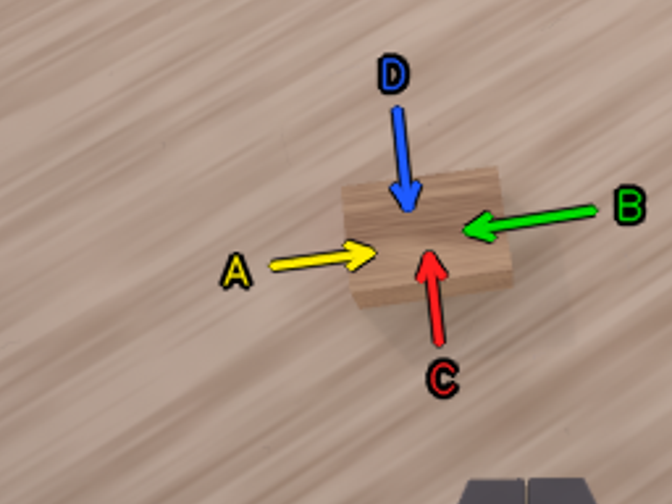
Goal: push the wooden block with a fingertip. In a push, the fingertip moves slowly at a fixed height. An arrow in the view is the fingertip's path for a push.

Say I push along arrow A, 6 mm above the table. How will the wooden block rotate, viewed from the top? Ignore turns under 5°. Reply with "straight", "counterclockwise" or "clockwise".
straight
